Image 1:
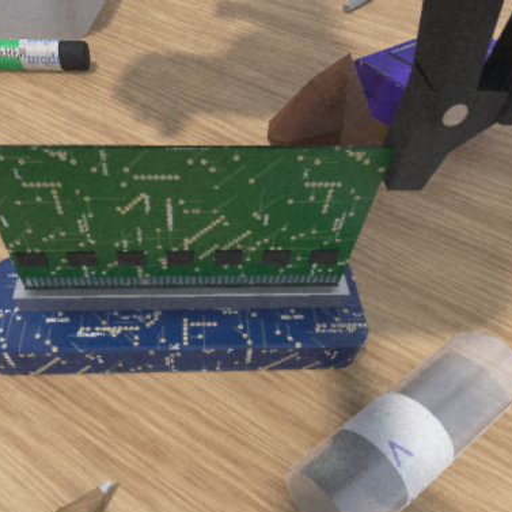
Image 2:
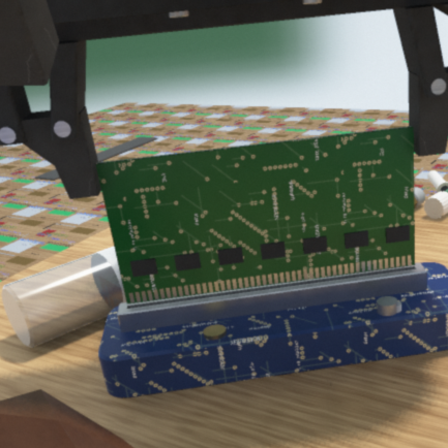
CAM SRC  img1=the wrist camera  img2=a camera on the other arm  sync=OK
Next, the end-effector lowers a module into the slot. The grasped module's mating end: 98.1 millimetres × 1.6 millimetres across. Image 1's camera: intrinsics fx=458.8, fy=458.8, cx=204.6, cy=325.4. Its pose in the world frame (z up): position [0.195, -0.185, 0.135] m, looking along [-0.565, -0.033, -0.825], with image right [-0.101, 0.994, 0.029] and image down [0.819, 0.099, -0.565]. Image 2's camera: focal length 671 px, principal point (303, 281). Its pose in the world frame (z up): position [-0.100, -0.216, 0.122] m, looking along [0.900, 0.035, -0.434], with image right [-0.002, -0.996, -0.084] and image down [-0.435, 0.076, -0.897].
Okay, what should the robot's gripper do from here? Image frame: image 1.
It's lined up and straight, so push it straight in.
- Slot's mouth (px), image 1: (183, 285)
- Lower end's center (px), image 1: (183, 282)
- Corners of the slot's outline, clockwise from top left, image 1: (31, 284), (331, 281), (333, 286), (30, 289)
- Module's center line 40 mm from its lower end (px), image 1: (182, 175)
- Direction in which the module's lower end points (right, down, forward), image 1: [-0.03, 0.57, 0.82]
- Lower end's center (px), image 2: (273, 283)
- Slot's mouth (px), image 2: (274, 287)
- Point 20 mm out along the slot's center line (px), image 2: (267, 232)
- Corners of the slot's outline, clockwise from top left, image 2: (133, 304), (409, 267), (411, 269), (132, 308)
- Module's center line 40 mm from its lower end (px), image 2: (260, 169)
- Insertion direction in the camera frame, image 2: [0.08, 0.90, 0.43]
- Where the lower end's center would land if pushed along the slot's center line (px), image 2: (274, 287)
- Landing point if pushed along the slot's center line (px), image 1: (183, 285)
